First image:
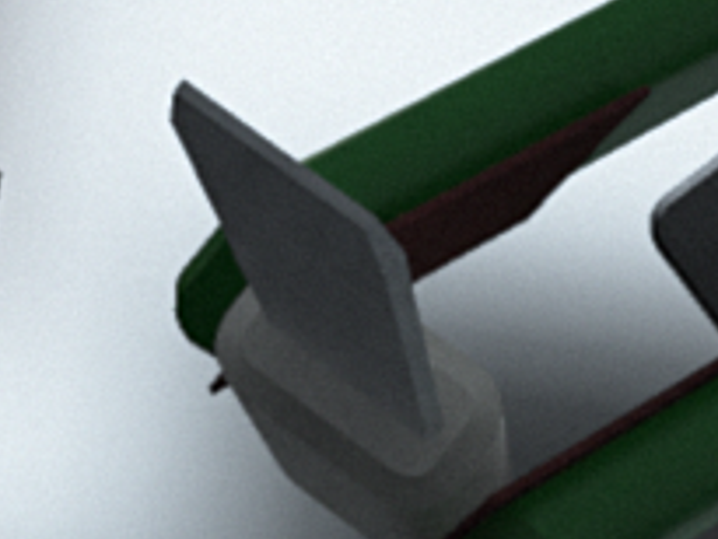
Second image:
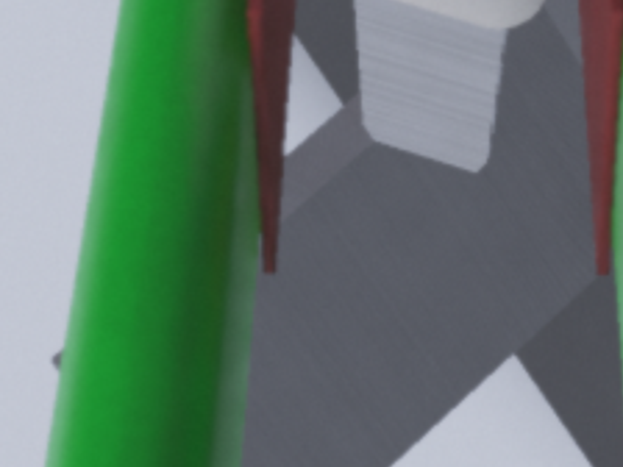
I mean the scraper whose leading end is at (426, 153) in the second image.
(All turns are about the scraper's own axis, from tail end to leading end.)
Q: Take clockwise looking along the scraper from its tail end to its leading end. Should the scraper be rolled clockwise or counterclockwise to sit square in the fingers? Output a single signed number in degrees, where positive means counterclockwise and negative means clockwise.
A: +17.4
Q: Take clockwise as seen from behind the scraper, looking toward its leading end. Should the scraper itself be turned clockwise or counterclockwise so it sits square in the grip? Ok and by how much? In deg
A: counterclockwise, 17.4°
